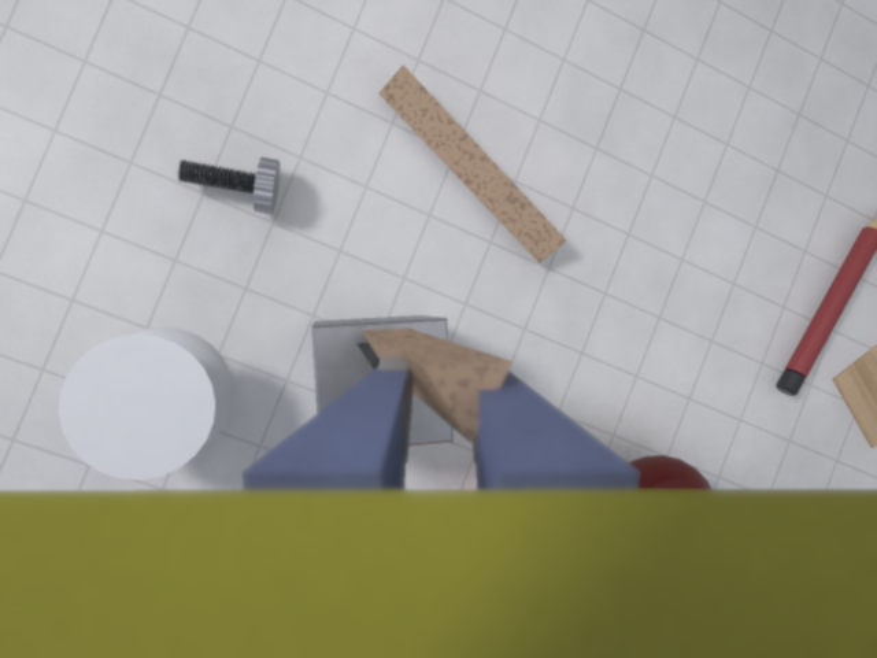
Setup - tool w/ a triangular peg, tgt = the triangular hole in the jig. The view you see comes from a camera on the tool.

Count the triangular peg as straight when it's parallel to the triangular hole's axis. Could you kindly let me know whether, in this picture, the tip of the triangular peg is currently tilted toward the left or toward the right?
The tip is tilted toward the left.
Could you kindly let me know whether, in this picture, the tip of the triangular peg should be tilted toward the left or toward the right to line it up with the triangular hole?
The tip should be tilted toward the right.
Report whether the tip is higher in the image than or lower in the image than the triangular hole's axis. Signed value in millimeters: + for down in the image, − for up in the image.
-4.6
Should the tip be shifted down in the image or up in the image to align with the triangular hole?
Down
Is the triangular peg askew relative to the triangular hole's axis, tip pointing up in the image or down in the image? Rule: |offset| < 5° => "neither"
neither
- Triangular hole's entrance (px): [384, 357]
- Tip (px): [385, 343]
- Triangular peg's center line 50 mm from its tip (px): [420, 362]
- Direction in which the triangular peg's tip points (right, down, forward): [-0.22, -0.06, 0.97]
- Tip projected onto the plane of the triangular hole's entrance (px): [383, 341]
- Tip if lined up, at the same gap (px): [386, 359]
